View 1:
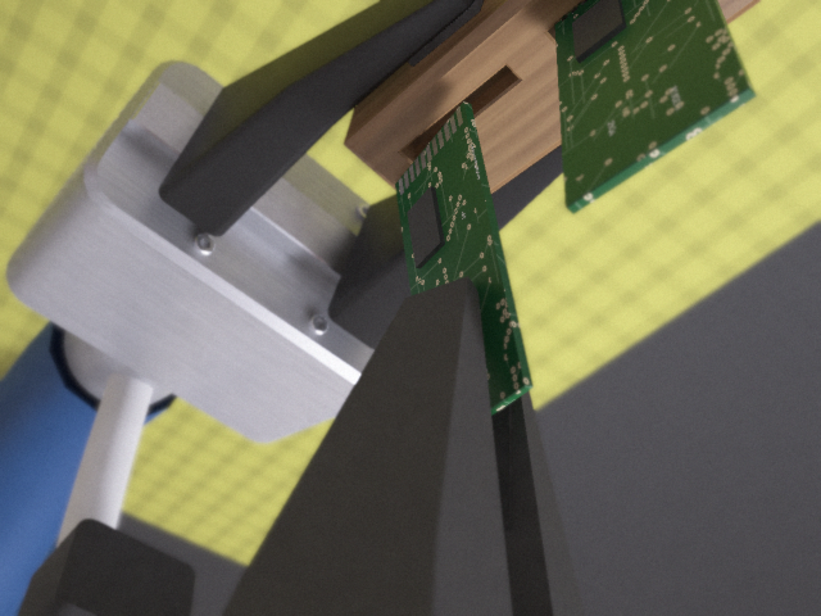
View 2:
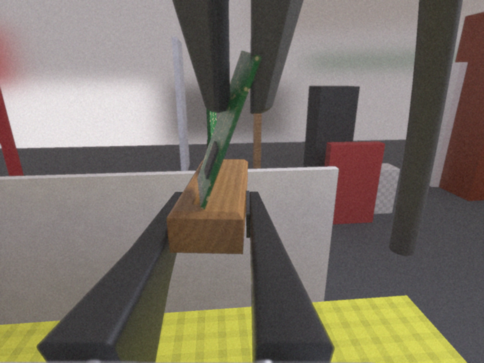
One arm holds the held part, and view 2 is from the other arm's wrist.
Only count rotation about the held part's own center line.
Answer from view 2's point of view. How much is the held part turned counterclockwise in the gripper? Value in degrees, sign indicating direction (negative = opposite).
31
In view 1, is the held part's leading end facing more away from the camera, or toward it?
Away
